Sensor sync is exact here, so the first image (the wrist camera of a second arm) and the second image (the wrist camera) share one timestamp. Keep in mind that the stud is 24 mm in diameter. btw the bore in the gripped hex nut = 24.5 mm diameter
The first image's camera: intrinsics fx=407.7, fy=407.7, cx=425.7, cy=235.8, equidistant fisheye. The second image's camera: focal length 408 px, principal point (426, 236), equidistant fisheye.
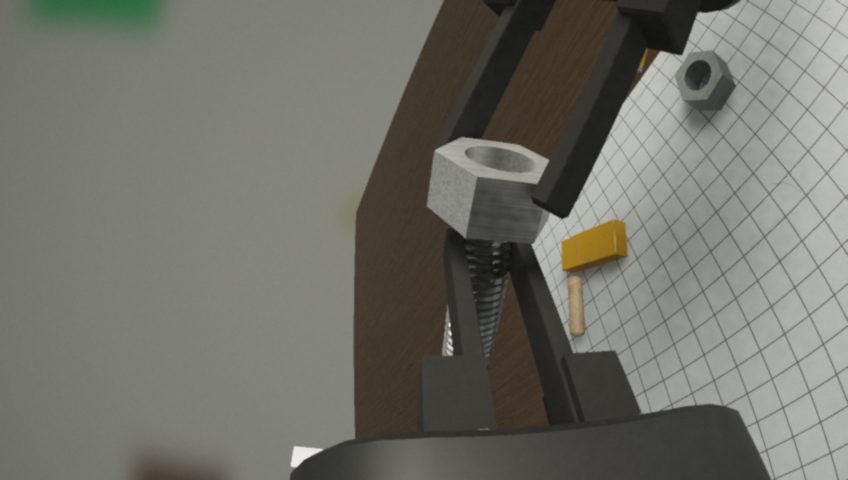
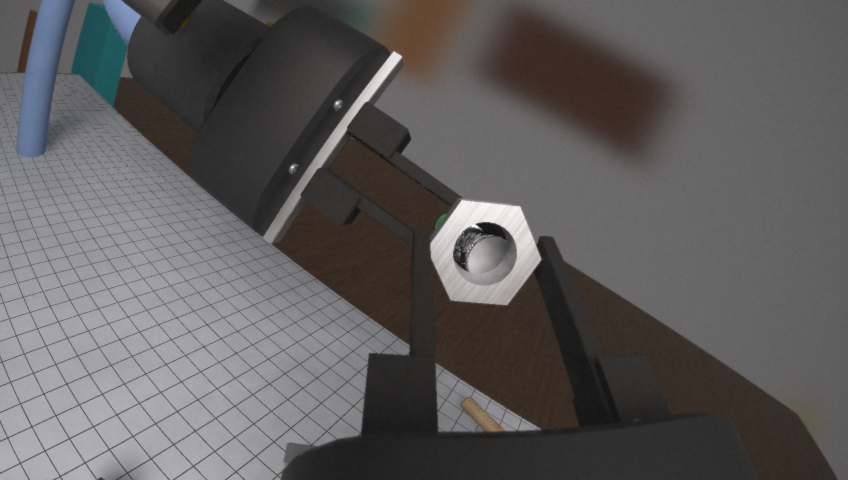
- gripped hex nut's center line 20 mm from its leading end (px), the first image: (501, 159)
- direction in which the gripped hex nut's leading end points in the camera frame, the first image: [-0.12, 0.86, 0.50]
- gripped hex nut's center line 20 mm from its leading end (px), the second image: (485, 254)
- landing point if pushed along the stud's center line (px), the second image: (475, 243)
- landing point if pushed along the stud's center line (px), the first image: (487, 232)

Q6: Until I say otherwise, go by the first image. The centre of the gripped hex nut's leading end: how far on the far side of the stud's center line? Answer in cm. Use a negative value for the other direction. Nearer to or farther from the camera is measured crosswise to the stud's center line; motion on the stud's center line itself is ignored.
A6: -1.13

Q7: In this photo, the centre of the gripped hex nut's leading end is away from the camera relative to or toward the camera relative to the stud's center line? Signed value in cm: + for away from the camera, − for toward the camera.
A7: -1.13
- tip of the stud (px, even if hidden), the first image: (488, 218)
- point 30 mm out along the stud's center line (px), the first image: (498, 142)

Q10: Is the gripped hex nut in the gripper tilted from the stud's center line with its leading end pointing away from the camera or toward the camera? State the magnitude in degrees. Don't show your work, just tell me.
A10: away, 1°
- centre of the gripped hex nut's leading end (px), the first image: (489, 213)
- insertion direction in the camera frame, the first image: [-0.06, 0.88, 0.47]
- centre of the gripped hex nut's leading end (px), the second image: (478, 245)
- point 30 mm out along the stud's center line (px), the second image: (508, 275)
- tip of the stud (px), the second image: (491, 261)

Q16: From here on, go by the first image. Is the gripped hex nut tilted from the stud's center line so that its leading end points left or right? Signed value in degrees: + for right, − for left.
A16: -4

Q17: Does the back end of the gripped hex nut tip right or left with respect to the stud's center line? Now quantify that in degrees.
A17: right, 4°

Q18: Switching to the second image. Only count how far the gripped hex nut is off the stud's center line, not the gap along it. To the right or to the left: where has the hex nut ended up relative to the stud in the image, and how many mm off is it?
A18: To the left, 7.6 mm

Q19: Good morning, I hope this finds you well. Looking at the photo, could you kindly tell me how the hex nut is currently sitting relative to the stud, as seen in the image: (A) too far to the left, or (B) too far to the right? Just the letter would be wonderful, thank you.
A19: A

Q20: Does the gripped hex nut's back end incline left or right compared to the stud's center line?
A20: left
